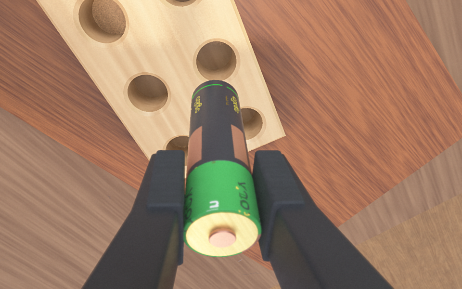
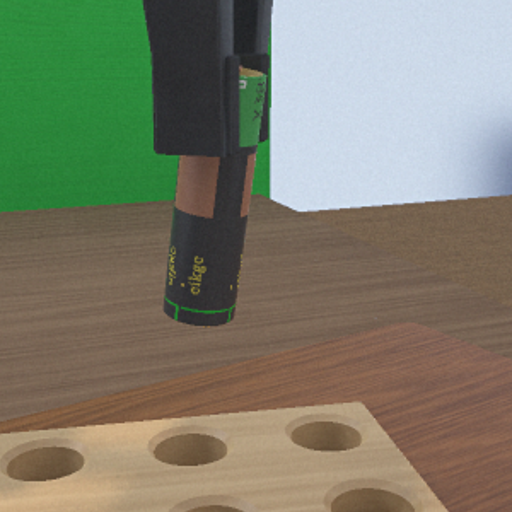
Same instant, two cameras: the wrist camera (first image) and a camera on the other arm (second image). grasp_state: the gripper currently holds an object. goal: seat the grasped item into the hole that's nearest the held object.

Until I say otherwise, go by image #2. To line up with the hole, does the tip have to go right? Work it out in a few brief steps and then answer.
Tip at (198, 312), hole at (190, 444)
Gap along the axis ≈ 45.2 mm
Pushed straight in, it lands at (201, 452)
Its miss has a component of 10.3 px right
Scale that way ≈ 3.24 px/mm
Offset = 10.3 / 3.24 = 3.2 mm
Answer: no
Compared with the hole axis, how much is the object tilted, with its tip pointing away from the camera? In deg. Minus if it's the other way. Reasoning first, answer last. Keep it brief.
If it were straight, the object would be seen about 72° from end-on
It's seen about 67° from end-on
Its tail end leans 72 - 67 = 5° towards the camera, so its tip points away from the camera
Answer: +5
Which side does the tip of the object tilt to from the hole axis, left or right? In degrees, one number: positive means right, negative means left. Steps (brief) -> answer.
Tip at (198, 312)
30 mm back along its center line: (210, 214)
If it were straight, that would be at (197, 211)
The difference has a component of 13.3 px right
At about 3.56 px/mm, that's 13.3 / 3.56 = 3.7 mm
Its tail end leans asin(3.7 / 30) = 7° that way, so its tip points left
Answer: -7
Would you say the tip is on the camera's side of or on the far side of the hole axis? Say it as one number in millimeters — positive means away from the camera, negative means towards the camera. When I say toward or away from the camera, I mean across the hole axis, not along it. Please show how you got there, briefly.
Image #2: tip at (198, 312), hole at (190, 444)
Image #1: tip at (215, 101), hole at (216, 63)
Let g be the gap along the axis, d the offset away from image #2's camera, and s the offset to the right in image #2
s ≈ 3.2 mm
In image #2 it looks 37.8 mm out along the axis: 0.89 g + 0.46 d = 37.8
In image #1 it looks -5.0 mm across the axis (right is positive): 1.0 d + 0.04 s = -5.0
Solving: g = 45.1 mm, d = -5.1 mm
Answer: -5.1
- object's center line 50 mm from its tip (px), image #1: (219, 181)
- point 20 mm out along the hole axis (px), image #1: (219, 73)
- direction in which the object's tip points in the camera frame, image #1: [-0.07, -0.62, 0.78]
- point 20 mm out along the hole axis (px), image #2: (189, 385)
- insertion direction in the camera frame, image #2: [0.00, 0.96, 0.27]
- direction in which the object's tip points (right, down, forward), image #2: [-0.13, 0.93, 0.34]
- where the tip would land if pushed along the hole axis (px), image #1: (209, 71)
